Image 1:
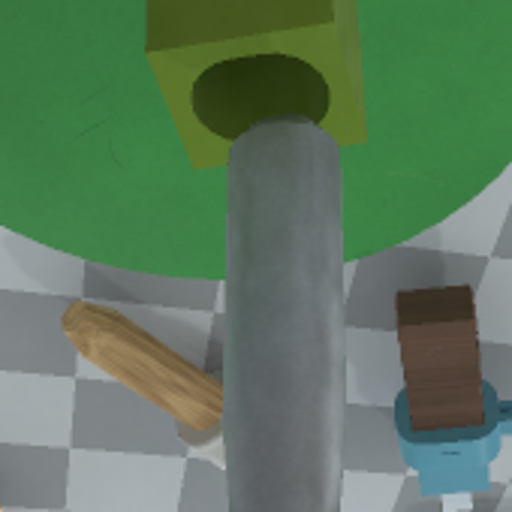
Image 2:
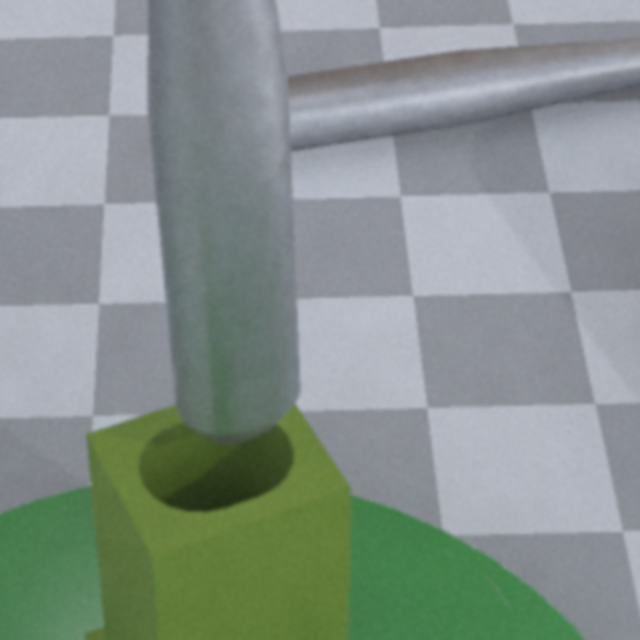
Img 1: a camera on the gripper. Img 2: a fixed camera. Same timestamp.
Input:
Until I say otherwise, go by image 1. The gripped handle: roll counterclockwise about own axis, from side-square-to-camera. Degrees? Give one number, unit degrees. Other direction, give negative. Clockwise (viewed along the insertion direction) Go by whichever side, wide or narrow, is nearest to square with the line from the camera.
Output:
+17
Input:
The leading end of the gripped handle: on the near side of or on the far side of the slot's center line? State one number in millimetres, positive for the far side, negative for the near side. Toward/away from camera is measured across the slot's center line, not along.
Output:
+0.1
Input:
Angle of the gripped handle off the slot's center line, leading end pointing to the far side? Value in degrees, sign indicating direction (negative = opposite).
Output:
0
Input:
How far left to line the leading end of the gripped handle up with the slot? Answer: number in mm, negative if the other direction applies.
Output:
+2.8
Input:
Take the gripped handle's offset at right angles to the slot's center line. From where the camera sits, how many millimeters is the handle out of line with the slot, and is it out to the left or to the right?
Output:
2.8 mm, to the right
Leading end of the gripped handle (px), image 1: (284, 133)
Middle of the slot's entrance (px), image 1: (261, 99)
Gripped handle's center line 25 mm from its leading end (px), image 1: (284, 288)
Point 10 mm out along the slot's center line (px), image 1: (262, 157)
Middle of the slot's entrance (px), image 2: (216, 459)
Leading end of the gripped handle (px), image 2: (240, 419)
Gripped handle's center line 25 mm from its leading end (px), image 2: (228, 246)
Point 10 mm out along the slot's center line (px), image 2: (213, 394)
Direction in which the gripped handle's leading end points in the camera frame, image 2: [0.06, 0.78, 0.63]
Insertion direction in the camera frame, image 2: [0.04, 0.79, 0.62]
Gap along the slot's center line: 5.8 mm
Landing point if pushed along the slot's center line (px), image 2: (241, 456)
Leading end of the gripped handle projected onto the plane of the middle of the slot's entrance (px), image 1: (283, 100)
